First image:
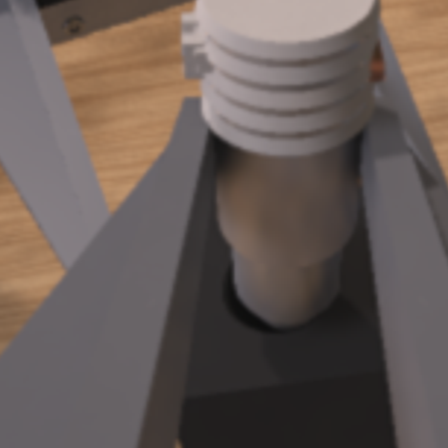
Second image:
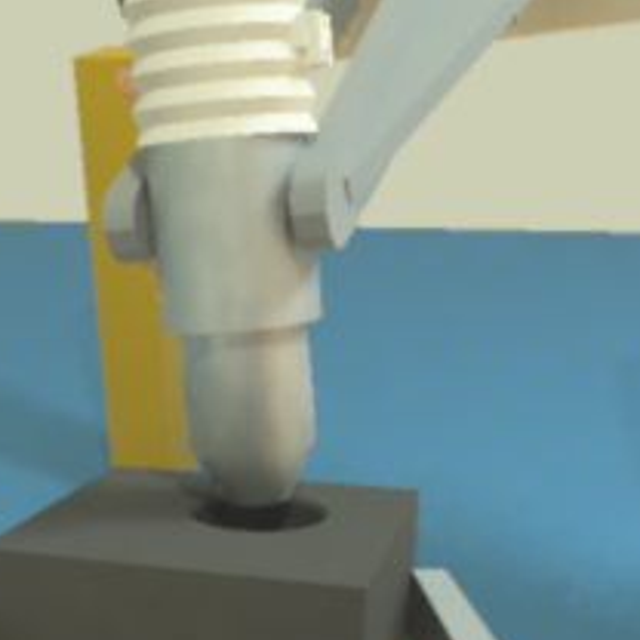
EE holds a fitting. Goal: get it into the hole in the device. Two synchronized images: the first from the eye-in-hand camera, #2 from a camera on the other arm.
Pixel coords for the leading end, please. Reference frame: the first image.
(287, 305)
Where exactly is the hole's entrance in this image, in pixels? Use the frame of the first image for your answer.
(277, 284)
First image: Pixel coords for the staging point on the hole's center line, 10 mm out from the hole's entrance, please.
(270, 243)
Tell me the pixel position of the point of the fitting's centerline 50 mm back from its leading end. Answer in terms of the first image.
(288, 51)
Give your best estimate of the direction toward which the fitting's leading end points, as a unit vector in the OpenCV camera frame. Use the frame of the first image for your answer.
[-0.03, 0.78, 0.63]
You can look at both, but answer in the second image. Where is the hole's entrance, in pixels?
(258, 511)
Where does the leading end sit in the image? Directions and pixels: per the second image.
(257, 497)
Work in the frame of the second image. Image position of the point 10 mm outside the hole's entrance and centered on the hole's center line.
(259, 428)
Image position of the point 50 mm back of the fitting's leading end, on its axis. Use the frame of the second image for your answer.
(220, 68)
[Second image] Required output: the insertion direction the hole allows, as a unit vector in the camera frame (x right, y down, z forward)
[-0.01, 0.98, 0.21]
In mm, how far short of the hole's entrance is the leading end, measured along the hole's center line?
0.6 mm
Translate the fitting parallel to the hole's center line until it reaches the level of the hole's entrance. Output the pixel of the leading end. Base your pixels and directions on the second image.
(257, 501)
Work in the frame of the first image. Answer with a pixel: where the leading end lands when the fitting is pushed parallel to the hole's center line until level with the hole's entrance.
(288, 307)
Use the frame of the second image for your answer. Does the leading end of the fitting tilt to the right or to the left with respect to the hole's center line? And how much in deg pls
right, 6°
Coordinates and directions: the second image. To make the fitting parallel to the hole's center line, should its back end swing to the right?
yes
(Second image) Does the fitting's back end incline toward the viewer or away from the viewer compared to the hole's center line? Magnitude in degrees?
away, 1°
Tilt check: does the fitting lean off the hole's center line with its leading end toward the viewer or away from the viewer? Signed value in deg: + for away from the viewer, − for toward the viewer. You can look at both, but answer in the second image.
-1
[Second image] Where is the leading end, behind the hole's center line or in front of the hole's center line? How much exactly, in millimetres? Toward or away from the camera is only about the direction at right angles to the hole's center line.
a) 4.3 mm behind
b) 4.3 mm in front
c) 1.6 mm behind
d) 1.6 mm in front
a
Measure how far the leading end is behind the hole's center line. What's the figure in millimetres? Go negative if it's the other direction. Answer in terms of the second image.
4.3
